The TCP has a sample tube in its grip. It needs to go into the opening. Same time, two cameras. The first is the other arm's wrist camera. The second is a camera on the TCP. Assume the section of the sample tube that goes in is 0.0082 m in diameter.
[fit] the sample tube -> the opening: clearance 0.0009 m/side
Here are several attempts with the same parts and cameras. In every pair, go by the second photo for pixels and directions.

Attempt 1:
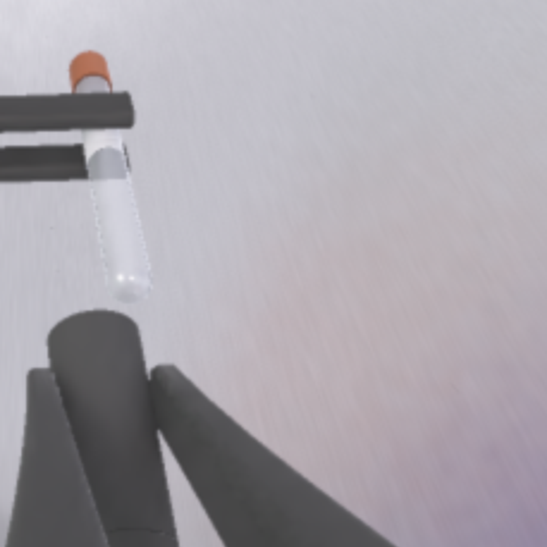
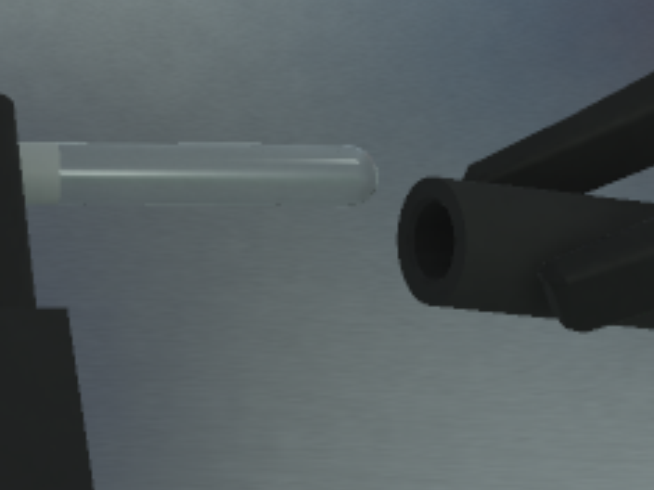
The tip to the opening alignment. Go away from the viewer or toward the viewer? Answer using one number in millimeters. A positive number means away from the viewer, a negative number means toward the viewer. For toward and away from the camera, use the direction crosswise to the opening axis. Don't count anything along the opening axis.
-3.8

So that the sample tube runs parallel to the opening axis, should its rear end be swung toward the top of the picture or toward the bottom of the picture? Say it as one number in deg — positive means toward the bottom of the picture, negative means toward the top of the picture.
-6

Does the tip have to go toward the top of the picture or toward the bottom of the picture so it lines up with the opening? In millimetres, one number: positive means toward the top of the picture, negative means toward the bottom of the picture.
-7.6

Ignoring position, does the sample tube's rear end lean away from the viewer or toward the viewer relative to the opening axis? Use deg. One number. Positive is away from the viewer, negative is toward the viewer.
6

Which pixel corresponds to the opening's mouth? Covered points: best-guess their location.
(429, 240)

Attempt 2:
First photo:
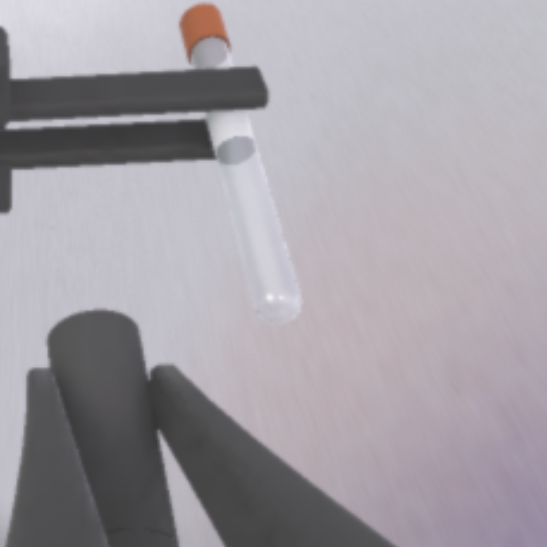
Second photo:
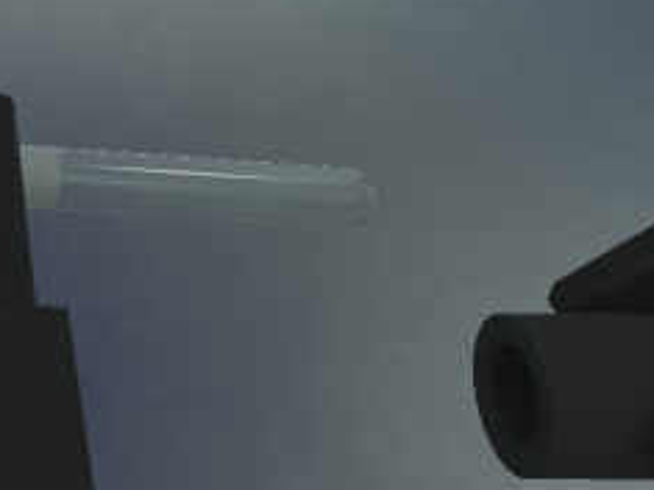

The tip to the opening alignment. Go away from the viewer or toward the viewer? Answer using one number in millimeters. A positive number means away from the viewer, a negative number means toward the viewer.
-26.2

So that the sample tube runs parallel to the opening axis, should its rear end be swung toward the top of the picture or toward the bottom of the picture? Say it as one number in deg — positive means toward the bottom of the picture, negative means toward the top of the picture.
3

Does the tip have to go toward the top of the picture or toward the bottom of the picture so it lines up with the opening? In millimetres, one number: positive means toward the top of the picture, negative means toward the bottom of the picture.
-22.1

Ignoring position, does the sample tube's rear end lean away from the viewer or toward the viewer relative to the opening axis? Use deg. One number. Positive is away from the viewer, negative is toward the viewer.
-2

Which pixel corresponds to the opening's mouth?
(510, 393)

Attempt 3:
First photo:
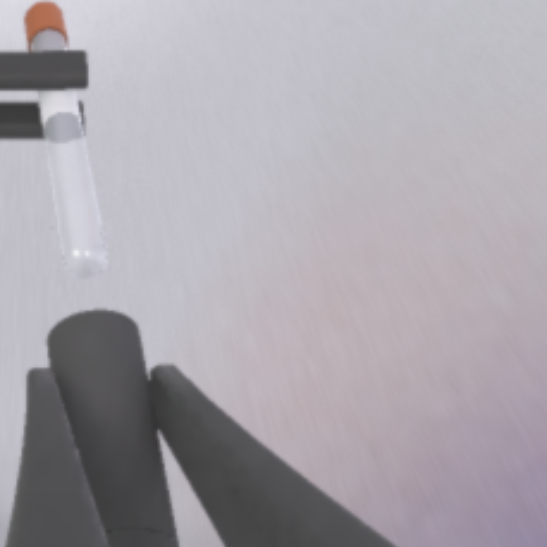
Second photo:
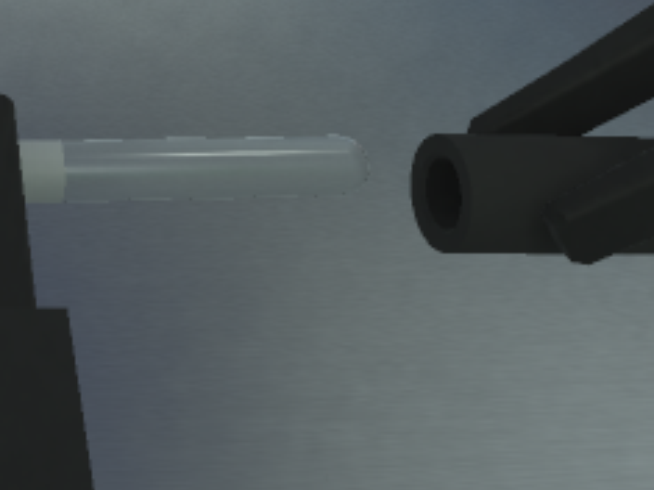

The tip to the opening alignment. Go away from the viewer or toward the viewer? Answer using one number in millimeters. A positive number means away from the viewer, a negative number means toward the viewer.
2.5

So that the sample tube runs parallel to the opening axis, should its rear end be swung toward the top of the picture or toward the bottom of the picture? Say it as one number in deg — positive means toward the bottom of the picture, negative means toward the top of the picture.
-2

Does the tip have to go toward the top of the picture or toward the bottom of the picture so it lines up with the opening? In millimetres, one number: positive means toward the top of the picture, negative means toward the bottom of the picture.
-3.7

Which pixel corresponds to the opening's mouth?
(439, 192)
